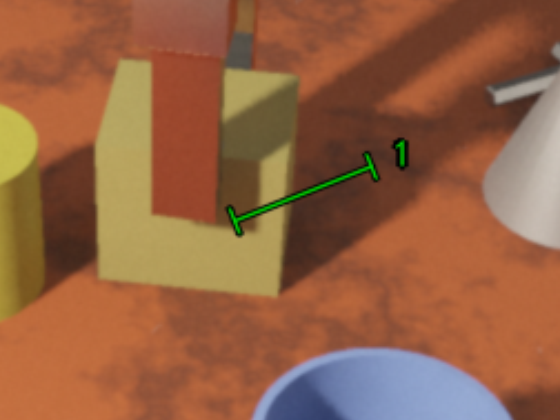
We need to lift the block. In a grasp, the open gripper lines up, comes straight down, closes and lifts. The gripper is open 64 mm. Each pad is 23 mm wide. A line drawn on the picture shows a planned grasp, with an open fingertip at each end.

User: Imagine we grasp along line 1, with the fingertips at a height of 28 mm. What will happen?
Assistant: A finger hits the block on the way in.
